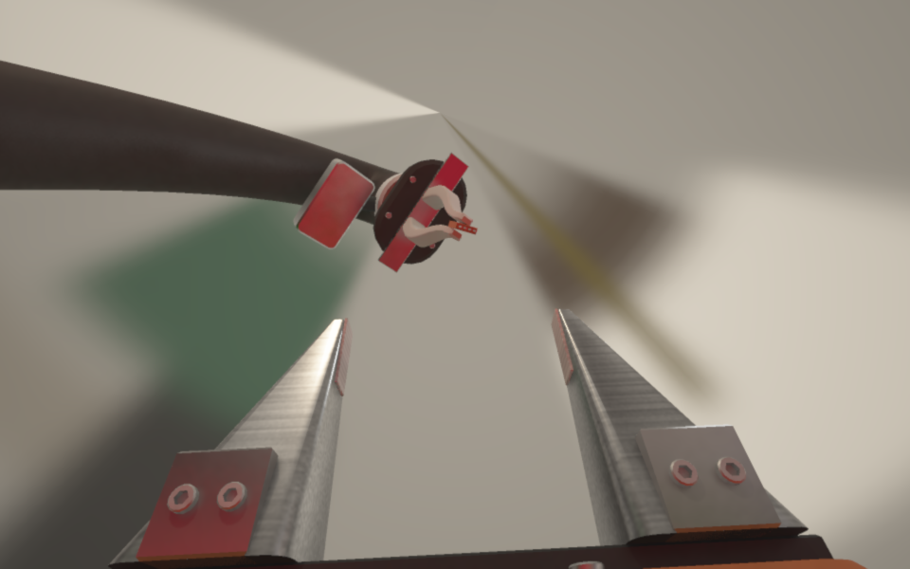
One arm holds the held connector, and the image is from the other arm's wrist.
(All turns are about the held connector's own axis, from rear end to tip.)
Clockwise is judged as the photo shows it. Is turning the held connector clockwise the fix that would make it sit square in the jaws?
Yes
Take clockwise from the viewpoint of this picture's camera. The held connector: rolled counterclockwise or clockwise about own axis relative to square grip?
Counterclockwise
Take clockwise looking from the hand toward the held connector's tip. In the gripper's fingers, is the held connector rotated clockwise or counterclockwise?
Clockwise
